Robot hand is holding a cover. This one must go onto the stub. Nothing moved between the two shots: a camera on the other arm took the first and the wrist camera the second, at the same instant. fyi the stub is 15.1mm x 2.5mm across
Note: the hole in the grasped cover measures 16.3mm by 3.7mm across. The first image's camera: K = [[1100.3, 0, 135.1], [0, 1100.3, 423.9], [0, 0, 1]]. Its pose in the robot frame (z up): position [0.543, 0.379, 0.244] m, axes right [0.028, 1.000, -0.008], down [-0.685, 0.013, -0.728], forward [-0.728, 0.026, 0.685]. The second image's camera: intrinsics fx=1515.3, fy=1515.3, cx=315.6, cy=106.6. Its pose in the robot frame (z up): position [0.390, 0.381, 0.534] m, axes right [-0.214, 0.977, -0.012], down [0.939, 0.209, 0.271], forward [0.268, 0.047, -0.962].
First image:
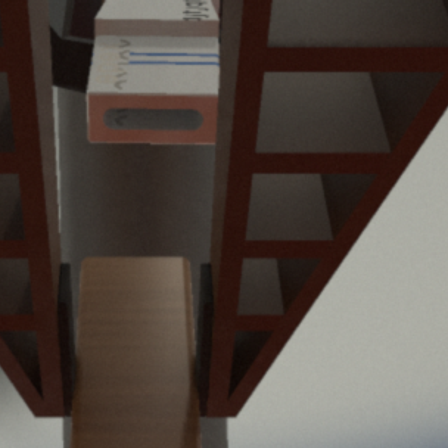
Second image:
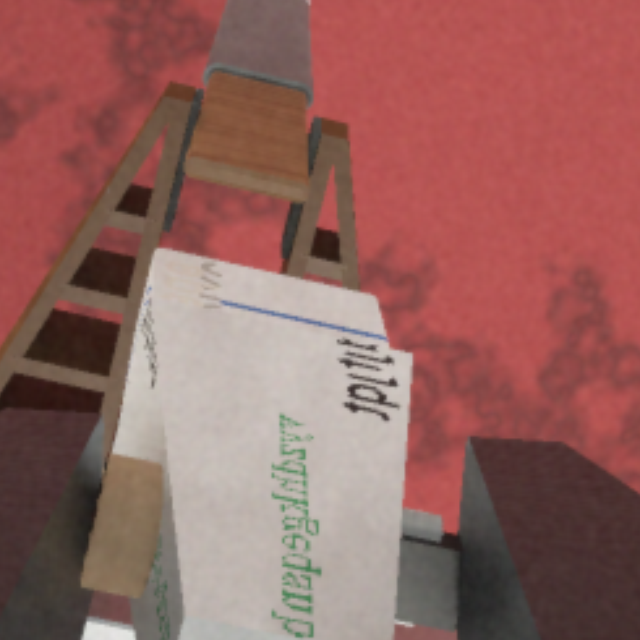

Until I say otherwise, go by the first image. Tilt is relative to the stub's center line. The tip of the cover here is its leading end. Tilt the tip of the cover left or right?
Right
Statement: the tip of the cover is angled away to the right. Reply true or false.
false
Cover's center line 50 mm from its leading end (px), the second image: [267, 599]
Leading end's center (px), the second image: [256, 314]
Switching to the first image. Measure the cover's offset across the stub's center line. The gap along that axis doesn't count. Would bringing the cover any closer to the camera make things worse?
Yes
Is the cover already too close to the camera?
Yes
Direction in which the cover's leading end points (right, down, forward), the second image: [-0.05, -0.22, 0.97]
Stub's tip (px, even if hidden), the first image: [135, 261]
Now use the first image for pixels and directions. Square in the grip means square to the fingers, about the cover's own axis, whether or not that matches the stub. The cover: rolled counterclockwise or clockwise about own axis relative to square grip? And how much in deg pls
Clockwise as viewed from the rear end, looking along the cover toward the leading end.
Clockwise, 10.6°
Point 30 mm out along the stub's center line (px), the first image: [135, 154]
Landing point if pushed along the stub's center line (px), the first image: [156, 246]
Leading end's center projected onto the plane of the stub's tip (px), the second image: [264, 207]
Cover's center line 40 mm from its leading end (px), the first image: [159, 18]
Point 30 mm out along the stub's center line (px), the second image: [236, 260]
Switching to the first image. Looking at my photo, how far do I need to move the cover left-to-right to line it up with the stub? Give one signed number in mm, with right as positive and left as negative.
-3 mm
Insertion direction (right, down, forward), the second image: [-0.01, -0.21, 0.98]
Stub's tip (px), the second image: [246, 181]
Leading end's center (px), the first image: [152, 119]
